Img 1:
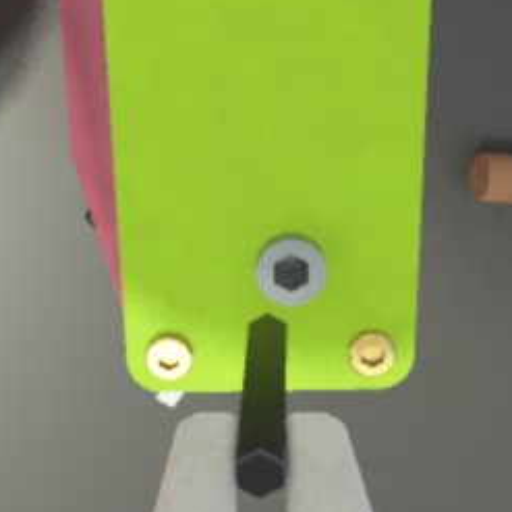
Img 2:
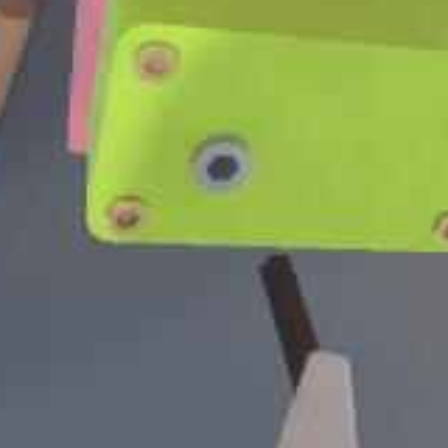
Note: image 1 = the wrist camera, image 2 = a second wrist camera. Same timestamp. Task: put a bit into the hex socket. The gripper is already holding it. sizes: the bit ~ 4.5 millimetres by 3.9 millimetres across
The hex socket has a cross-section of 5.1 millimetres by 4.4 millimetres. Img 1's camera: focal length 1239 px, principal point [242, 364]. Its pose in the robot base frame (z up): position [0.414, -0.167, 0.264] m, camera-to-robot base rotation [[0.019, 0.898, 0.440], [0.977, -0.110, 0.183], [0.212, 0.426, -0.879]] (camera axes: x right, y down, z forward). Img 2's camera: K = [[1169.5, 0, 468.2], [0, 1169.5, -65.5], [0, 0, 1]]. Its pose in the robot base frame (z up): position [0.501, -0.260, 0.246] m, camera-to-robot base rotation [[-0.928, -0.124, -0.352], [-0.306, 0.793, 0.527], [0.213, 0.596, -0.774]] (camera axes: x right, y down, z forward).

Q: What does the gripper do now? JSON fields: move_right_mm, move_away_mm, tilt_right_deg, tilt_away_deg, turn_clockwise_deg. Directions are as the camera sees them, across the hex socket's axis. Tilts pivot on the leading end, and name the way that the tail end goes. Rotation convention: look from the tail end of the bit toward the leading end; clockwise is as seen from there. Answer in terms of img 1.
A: {"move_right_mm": 3.1, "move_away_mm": 4.0, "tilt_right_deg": 2, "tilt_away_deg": 3, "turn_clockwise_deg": -1}
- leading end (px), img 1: [267, 332]
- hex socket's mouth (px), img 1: [291, 273]
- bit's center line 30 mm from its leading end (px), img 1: [260, 469]
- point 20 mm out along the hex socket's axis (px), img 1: [297, 342]
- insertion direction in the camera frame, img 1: [0.00, -0.44, 0.90]
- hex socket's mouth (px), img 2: [222, 168]
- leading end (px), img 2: [275, 266]
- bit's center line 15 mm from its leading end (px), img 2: [301, 349]
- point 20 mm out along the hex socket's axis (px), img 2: [236, 258]
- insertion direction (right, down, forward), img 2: [-0.27, -0.41, 0.87]
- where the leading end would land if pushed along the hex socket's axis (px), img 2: [253, 150]
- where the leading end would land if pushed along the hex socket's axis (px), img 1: [263, 244]
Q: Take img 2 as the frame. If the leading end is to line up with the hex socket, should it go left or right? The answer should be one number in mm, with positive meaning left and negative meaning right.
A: 4.6
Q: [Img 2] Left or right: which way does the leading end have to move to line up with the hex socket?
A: left
